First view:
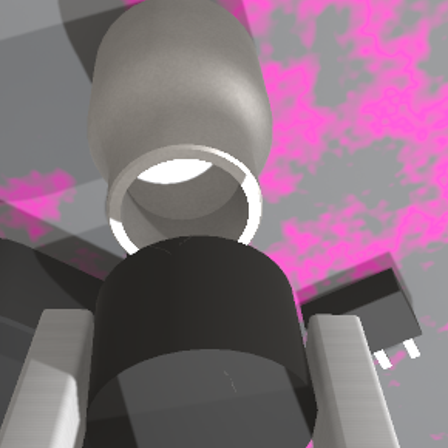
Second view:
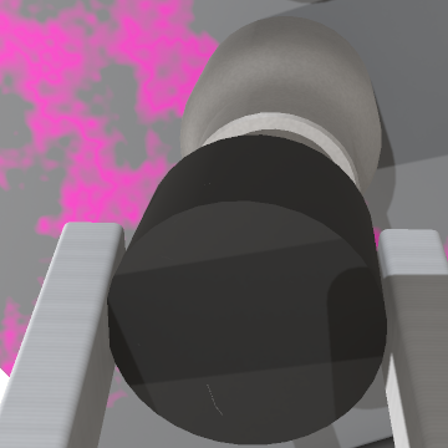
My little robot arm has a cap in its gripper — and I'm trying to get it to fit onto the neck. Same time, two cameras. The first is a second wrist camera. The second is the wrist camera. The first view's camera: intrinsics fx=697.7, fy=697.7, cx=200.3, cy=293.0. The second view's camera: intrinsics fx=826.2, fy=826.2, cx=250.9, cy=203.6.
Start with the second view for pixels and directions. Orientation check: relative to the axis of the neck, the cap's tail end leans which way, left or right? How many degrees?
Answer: 0.0°

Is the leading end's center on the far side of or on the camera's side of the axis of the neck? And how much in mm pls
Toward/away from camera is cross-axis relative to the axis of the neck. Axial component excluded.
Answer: 2.9 mm to the camera's side

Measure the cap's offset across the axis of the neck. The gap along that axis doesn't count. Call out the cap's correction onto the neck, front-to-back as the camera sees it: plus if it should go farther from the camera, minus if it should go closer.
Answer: +2.9 mm

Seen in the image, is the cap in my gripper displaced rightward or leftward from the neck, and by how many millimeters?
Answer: Leftward, 1.4 mm
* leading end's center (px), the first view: (195, 312)
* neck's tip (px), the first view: (185, 215)
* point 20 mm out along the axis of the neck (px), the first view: (188, 274)
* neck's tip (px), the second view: (272, 197)
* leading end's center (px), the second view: (258, 244)
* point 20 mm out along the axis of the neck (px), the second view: (266, 240)
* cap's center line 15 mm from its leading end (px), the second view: (251, 287)
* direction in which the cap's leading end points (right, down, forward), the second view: [0.07, -0.39, 0.92]
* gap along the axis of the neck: 27.8 mm
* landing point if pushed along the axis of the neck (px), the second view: (267, 183)
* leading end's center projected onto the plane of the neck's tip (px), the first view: (190, 225)

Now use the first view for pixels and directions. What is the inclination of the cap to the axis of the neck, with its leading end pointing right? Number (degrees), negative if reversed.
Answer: 0.0
